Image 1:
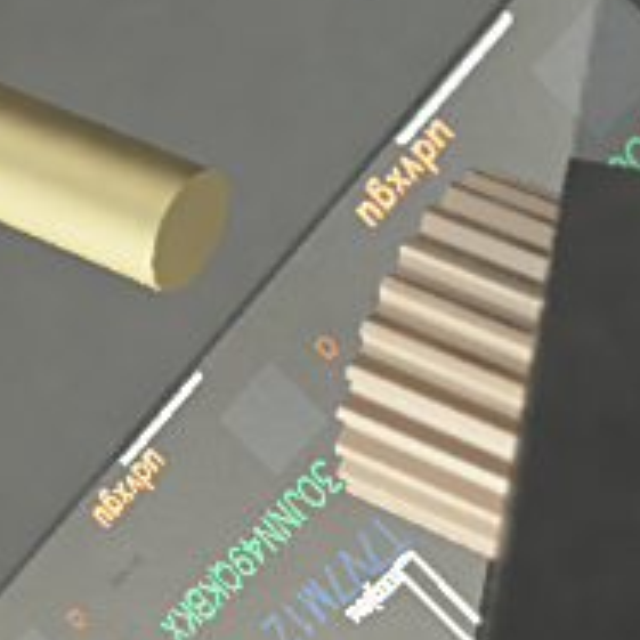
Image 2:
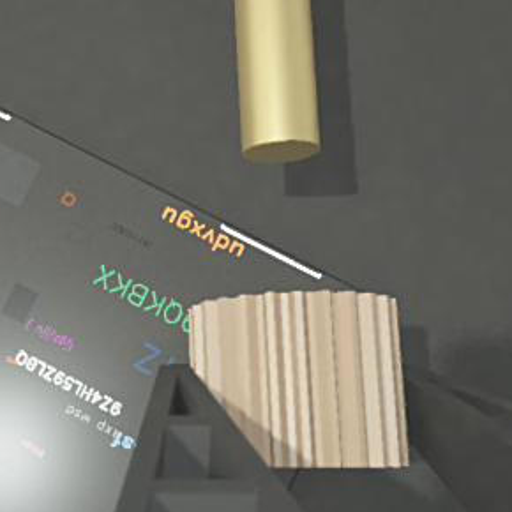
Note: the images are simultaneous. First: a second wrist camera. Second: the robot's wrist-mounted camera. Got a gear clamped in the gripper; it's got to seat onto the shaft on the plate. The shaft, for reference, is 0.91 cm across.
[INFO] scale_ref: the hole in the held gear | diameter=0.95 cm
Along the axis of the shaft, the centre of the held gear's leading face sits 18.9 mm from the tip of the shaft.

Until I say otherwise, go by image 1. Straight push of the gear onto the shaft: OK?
Yes. It's lined up and straight, so slide it straight on.
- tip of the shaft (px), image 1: [190, 230]
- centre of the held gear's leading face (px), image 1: [427, 330]
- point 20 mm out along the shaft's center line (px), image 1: [441, 336]
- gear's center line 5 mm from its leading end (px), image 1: [494, 358]
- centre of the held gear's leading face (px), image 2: [289, 307]
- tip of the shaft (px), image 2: [280, 151]
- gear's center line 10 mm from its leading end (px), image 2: [294, 393]
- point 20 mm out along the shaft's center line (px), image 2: [290, 316]
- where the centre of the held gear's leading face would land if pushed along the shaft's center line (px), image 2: [280, 151]
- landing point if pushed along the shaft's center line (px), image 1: [190, 230]
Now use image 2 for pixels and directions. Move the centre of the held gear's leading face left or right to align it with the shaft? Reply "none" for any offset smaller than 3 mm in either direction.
none
